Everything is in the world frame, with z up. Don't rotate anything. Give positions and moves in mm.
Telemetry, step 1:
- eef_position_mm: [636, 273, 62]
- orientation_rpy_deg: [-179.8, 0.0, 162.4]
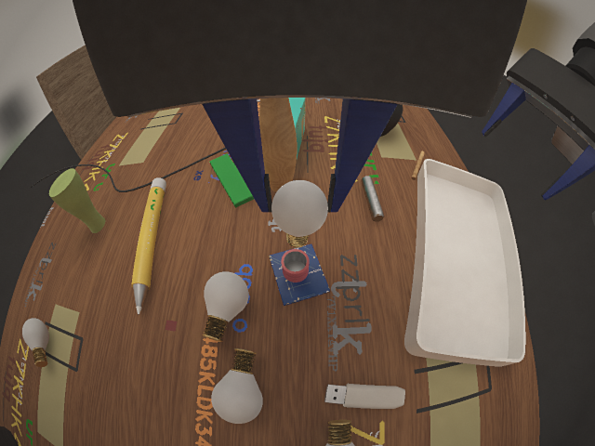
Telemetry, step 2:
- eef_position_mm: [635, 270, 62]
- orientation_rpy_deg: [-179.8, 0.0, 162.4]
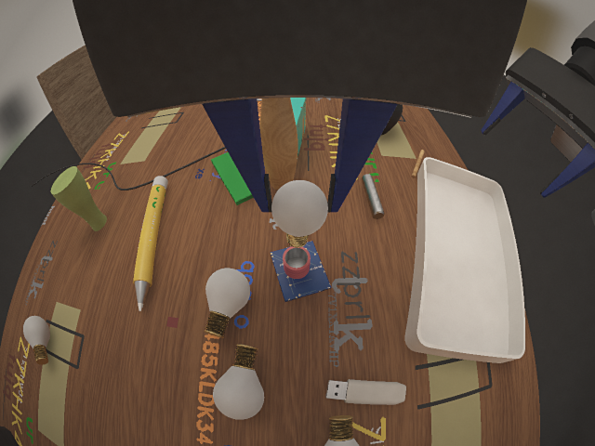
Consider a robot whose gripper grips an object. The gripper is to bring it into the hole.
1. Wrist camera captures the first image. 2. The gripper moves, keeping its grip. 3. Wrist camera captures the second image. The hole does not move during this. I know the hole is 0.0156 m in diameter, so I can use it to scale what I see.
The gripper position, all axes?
[635, 270, 62]
